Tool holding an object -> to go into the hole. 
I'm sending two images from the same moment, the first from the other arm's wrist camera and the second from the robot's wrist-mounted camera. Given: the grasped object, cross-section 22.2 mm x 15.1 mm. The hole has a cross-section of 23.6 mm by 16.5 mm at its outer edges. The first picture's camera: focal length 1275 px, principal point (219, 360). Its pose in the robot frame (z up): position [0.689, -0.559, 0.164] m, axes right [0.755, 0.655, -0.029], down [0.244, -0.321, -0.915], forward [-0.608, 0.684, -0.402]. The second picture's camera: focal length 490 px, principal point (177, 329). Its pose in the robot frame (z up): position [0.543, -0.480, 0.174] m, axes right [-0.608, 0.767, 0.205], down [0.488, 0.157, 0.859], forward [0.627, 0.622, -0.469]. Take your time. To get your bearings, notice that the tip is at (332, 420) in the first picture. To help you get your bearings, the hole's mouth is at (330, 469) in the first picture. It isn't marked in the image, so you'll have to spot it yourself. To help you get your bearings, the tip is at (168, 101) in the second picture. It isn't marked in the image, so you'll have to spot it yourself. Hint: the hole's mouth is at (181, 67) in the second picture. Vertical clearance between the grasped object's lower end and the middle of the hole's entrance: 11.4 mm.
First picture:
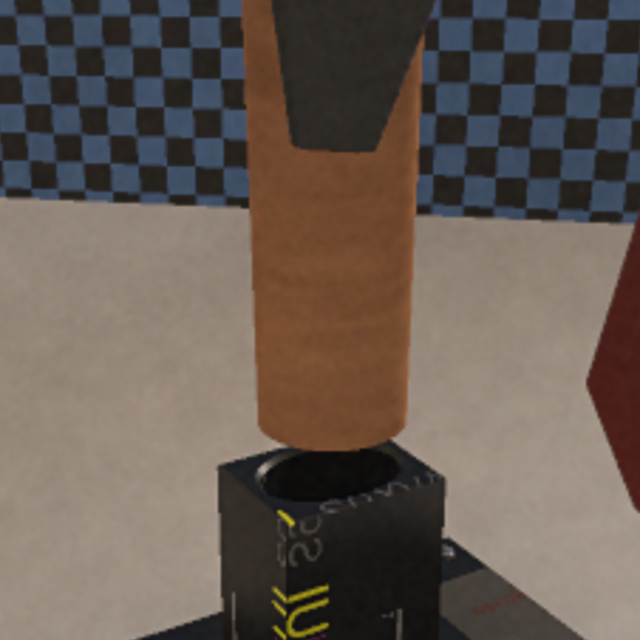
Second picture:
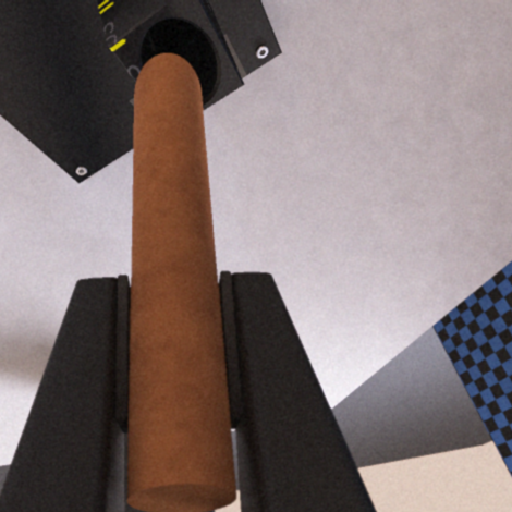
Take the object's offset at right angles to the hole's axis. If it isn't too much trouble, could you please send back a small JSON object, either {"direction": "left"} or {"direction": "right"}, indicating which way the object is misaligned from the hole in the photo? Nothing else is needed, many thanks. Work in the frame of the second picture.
{"direction": "left"}
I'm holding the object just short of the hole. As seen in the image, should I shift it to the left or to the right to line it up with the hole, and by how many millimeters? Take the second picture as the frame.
To the right, 5.2 mm
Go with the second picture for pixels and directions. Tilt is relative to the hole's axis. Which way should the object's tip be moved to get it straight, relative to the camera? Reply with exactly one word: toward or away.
toward
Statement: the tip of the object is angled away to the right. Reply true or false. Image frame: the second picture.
true
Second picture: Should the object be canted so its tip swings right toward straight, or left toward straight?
Left
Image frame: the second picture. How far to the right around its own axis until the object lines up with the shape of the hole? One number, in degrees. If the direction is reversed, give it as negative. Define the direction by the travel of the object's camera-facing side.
-29
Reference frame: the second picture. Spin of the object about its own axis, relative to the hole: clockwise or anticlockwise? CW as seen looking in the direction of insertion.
Clockwise
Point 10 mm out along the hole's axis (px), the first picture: (330, 413)
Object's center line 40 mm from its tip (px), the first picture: (332, 177)
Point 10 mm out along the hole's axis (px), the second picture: (190, 94)
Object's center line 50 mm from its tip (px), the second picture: (174, 286)
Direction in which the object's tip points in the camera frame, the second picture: [-0.03, -0.87, 0.49]
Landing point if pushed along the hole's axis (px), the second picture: (158, 70)
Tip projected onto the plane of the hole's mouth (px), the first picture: (331, 487)
